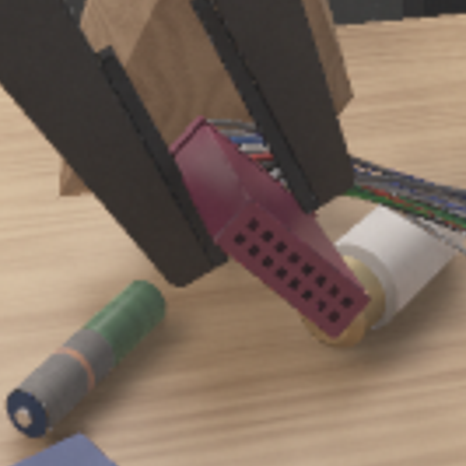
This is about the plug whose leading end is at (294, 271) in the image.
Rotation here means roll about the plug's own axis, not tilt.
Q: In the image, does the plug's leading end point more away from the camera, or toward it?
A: Toward
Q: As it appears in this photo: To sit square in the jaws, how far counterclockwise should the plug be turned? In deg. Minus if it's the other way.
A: -20
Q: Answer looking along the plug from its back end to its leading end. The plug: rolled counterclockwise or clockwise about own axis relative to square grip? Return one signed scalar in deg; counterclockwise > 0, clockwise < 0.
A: -20
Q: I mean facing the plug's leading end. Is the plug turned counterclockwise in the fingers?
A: Yes
